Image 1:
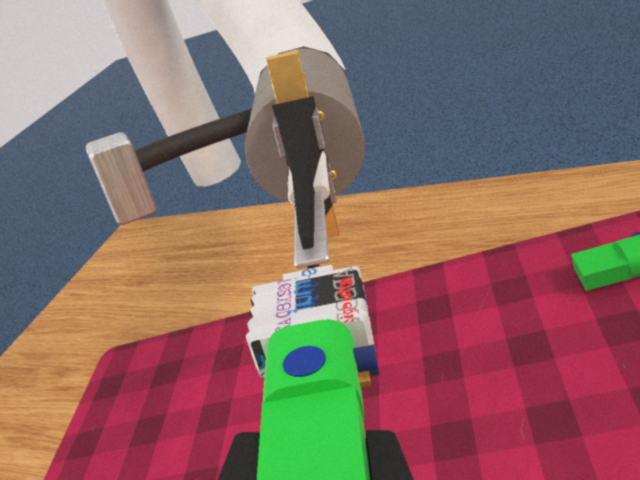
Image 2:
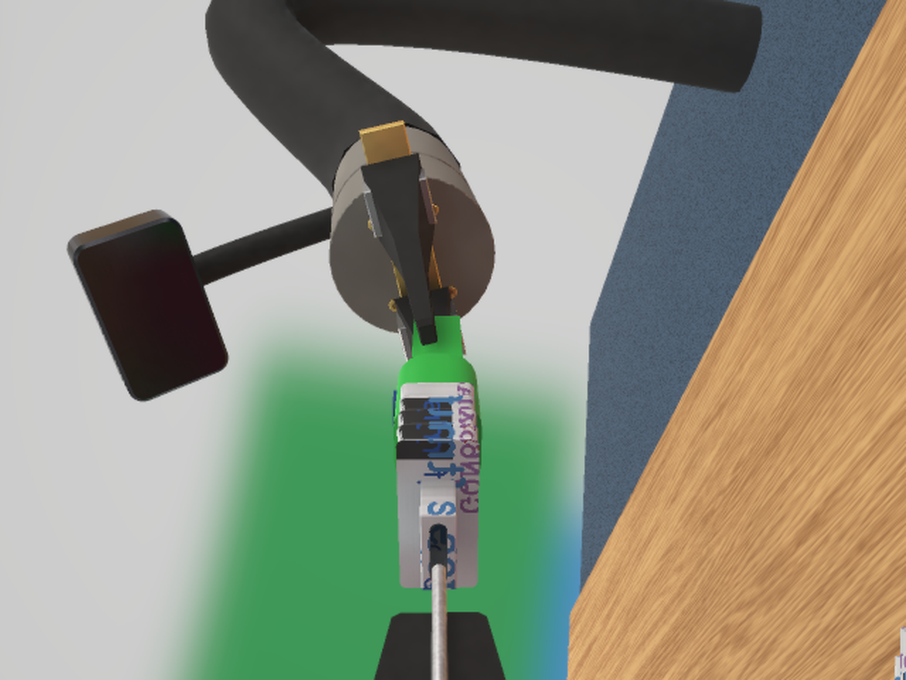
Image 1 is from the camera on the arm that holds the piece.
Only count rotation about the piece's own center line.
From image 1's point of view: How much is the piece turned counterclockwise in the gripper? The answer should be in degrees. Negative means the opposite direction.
12
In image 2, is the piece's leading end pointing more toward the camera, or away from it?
Toward
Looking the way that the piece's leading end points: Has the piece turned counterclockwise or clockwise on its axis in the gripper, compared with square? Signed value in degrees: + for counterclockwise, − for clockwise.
12
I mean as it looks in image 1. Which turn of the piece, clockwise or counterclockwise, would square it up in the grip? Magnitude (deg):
Clockwise, 12°
